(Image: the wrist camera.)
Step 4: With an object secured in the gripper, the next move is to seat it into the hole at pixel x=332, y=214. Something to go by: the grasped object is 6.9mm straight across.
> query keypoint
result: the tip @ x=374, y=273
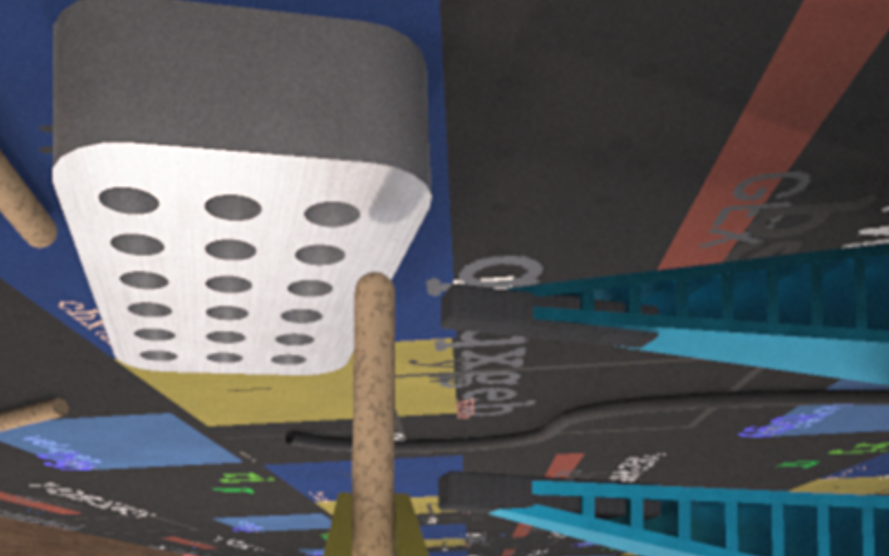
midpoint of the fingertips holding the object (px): x=372, y=506
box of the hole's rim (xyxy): [303, 201, 360, 227]
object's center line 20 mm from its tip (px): x=374, y=390
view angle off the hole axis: 64°
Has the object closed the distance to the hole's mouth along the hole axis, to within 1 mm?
no
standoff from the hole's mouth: 6 mm
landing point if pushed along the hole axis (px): x=373, y=237
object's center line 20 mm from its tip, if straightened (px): x=378, y=390
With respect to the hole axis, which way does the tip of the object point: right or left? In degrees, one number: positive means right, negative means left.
+2
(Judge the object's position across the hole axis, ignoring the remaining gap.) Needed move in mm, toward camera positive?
9 mm
